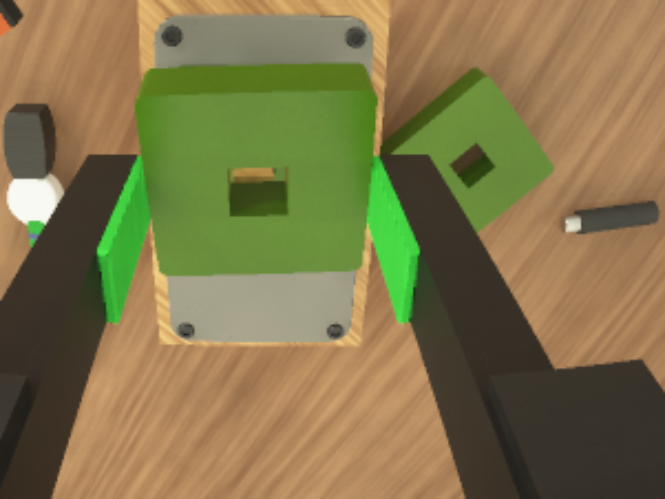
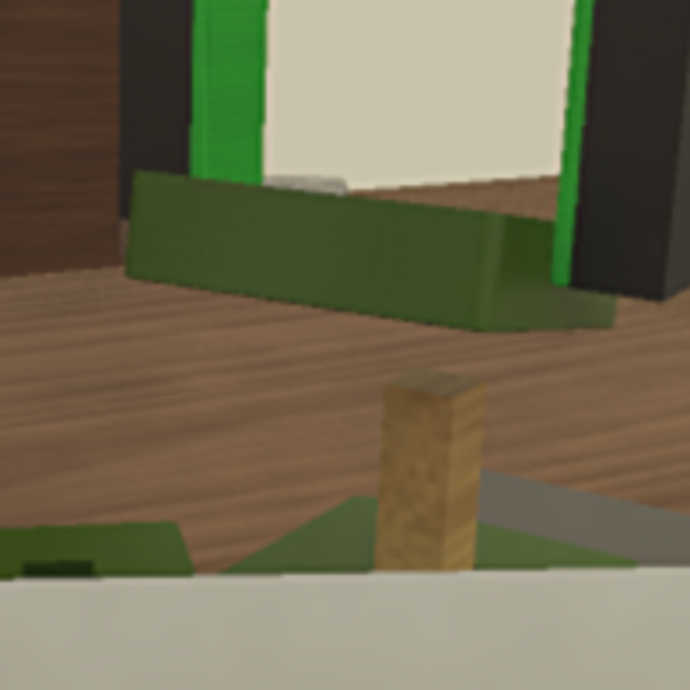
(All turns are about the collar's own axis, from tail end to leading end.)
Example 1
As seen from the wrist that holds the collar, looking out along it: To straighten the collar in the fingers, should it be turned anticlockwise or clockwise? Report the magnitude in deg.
Clockwise, 1°
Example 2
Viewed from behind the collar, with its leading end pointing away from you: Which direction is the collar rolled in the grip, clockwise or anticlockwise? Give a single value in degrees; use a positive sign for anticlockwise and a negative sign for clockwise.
1
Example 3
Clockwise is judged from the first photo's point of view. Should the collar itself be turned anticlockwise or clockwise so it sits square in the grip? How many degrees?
Clockwise, 1°
